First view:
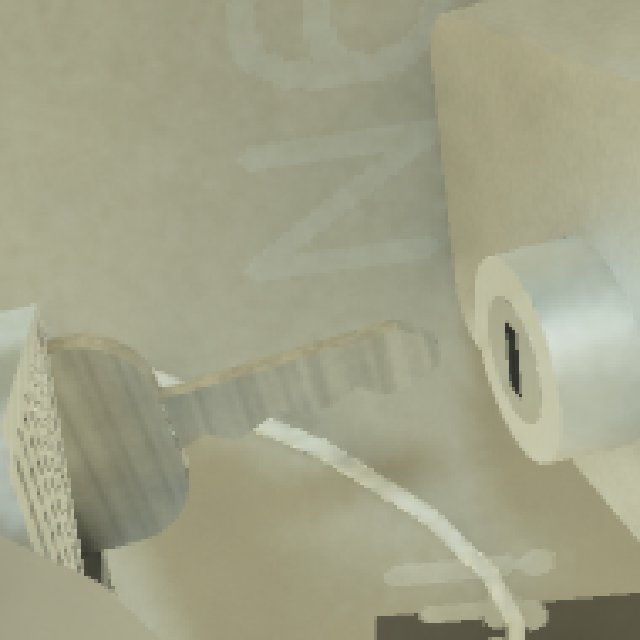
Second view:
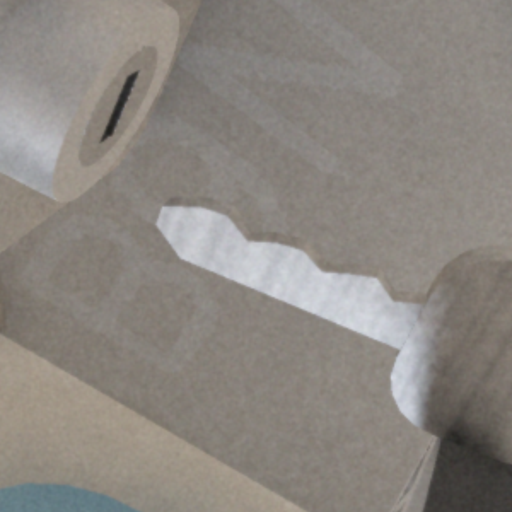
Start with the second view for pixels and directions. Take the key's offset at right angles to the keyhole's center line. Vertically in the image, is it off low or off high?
Low
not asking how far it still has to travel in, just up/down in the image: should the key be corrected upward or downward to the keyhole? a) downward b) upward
b
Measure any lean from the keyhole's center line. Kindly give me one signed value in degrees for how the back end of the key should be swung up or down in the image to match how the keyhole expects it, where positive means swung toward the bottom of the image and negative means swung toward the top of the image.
+5°
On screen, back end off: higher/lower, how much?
Higher, 5°
